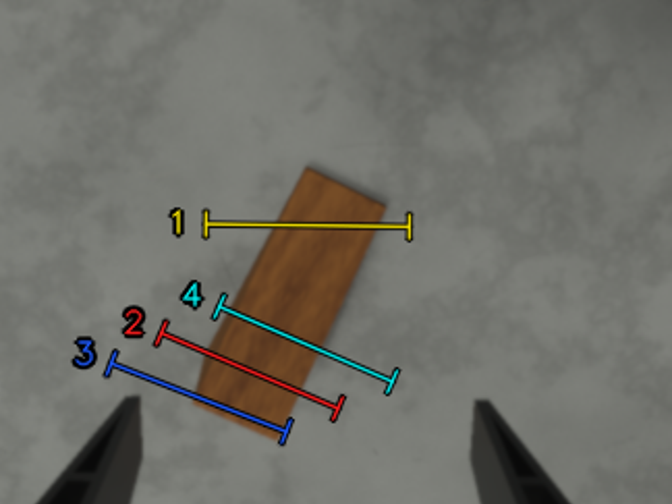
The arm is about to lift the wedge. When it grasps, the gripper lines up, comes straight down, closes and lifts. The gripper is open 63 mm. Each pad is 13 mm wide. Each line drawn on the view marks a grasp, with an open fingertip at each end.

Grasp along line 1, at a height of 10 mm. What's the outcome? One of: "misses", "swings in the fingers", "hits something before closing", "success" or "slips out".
slips out
